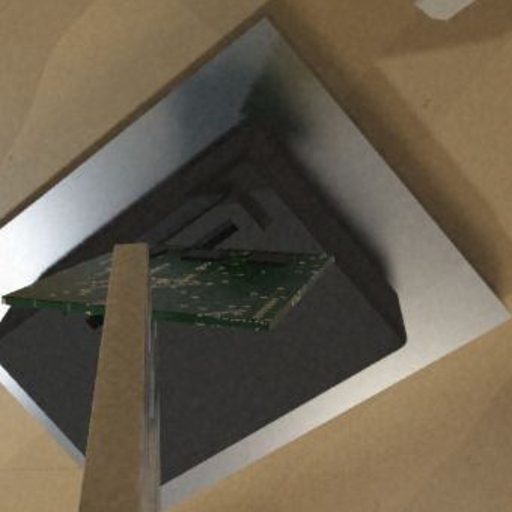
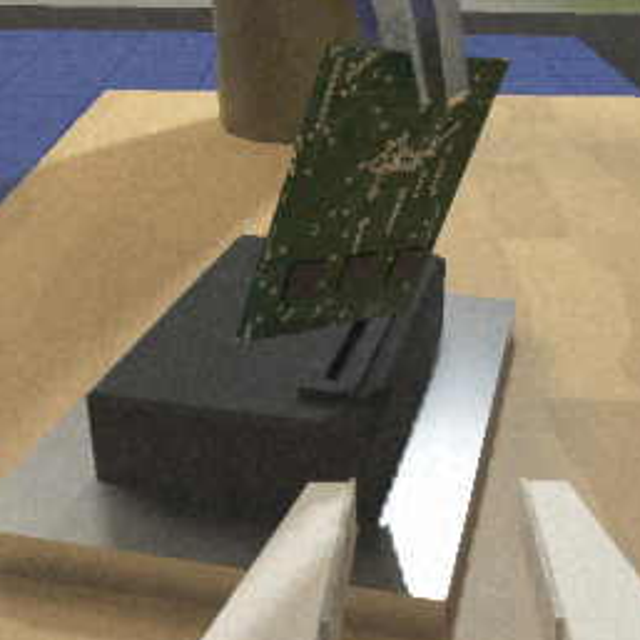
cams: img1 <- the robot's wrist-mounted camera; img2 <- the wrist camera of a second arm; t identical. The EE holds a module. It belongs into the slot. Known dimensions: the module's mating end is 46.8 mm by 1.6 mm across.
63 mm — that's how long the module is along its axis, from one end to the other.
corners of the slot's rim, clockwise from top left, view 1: (84, 320), (229, 218), (239, 229), (94, 330)
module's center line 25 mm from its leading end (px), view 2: (363, 226)
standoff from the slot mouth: 12.7 mm
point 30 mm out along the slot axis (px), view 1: (138, 337)
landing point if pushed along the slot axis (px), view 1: (232, 229)
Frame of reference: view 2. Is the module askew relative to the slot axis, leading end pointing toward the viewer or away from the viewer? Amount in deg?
6° away
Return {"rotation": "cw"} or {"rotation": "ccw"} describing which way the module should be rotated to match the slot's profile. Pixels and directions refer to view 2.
{"rotation": "ccw"}
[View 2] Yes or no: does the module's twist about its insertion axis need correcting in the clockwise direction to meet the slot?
No
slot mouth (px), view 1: (158, 276)
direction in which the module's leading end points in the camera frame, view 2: [-0.34, 0.82, 0.45]
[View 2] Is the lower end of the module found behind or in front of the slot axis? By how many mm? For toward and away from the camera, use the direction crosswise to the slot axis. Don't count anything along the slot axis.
22.1 mm in front
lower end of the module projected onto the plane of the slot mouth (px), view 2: (328, 376)
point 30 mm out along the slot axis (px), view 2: (358, 212)
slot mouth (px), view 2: (358, 328)
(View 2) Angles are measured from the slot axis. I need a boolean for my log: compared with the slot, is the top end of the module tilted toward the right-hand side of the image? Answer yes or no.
yes
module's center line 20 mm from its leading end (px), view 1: (203, 266)
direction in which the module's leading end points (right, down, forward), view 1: [0.41, -0.06, 0.91]
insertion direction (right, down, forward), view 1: [0.22, -0.33, 0.92]
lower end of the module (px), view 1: (228, 251)
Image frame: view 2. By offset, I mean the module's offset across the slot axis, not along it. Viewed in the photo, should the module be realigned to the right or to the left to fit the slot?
Right
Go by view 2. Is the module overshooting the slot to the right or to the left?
left
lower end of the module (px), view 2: (327, 324)
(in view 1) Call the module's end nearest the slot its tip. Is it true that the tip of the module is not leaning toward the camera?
Yes
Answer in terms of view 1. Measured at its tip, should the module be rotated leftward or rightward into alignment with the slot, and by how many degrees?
Leftward, 14°
